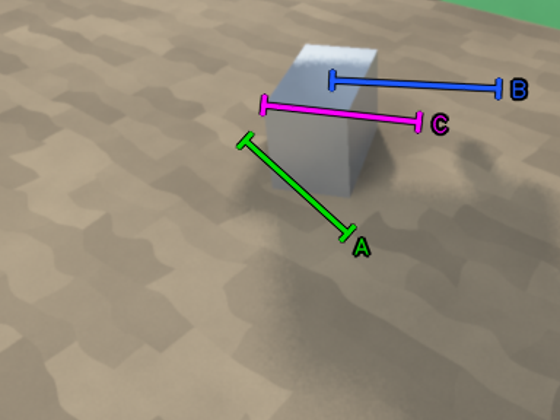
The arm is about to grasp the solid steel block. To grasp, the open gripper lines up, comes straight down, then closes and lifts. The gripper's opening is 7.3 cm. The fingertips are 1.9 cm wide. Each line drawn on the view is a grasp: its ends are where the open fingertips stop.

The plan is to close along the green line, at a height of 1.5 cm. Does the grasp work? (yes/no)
no
